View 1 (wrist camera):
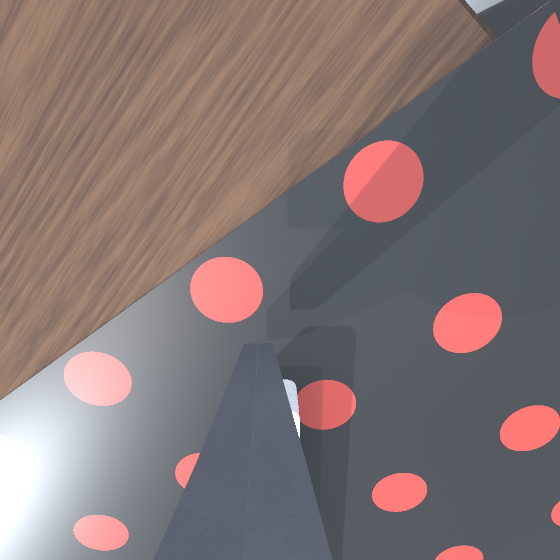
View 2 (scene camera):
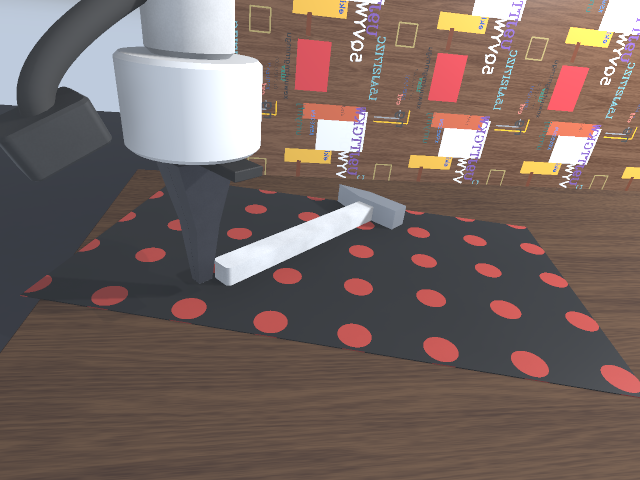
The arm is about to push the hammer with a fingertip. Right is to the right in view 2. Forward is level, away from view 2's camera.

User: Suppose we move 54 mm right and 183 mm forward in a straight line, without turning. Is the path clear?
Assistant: No.
